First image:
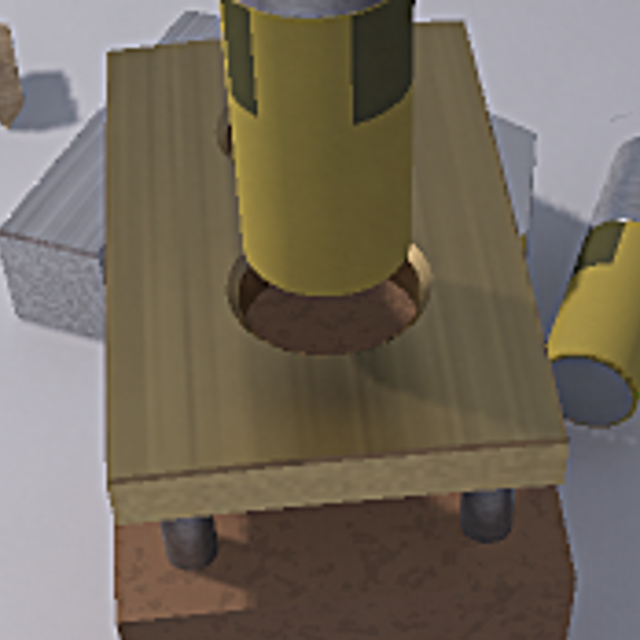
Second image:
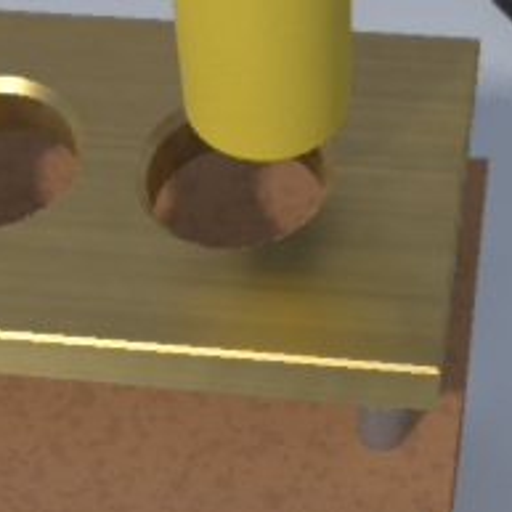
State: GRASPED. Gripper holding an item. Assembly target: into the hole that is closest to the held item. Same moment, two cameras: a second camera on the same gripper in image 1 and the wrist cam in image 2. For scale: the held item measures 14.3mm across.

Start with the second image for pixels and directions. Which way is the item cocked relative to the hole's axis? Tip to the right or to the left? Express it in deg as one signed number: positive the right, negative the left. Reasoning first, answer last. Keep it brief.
Tip at (267, 100)
10 mm back along its center line: (262, 2)
If it were straight, that would be at (259, 3)
The difference has a component of 3.3 px to the right
At about 12.52 px/mm, that's 3.3 / 12.52 = 0.3 mm
Its rear end leans asin(0.3 / 10) = 2° that way, so its tip points to the left
So: -2

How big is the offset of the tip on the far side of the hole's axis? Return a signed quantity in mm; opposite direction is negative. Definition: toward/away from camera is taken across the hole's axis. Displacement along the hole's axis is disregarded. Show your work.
The second image: tip at (267, 100), hole at (234, 168)
The first image: tip at (327, 240), hole at (329, 283)
Let g be the gap along the axis, d the offset away from the second image's camera, and s the offset to the right in the second image
s ≈ 3.5 mm
In the second image it looks 5.2 mm out along the axis: 0.69 g + 0.72 d - 0.01 s = 5.2
In the first image it looks 0.0 mm across the axis (right is positive): 0.96 d + 0.27 s = 0.0
Solving: g = 8.6 mm, d = -1.0 mm
So: -1.0

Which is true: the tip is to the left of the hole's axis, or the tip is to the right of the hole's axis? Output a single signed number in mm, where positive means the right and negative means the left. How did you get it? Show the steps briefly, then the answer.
Tip at (267, 100), hole at (234, 168)
Gap along the axis ≈ 8.6 mm
Pushed straight in, it lands at (273, 172)
Its miss has a component of 38.4 px to the right
Scale that way ≈ 10.91 px/mm
Offset = 38.4 / 10.91 = 3.5 mm
So: +3.5
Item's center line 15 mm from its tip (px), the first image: (321, 105)
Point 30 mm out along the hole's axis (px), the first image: (313, 11)
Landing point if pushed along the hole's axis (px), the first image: (331, 310)
